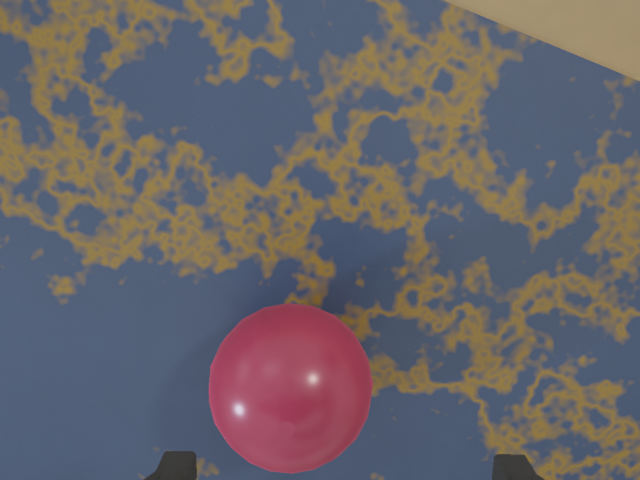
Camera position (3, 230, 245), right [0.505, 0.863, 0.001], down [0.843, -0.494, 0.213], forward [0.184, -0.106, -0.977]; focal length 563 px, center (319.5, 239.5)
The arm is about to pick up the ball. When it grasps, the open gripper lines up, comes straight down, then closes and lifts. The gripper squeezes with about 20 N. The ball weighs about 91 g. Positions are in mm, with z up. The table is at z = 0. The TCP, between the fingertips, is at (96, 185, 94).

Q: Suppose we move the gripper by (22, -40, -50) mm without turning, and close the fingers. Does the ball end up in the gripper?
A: No.

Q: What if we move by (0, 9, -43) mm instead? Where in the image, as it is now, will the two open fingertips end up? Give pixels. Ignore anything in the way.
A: (242, 384) and (479, 386)

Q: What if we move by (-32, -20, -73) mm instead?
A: (151, 323) and (362, 326)
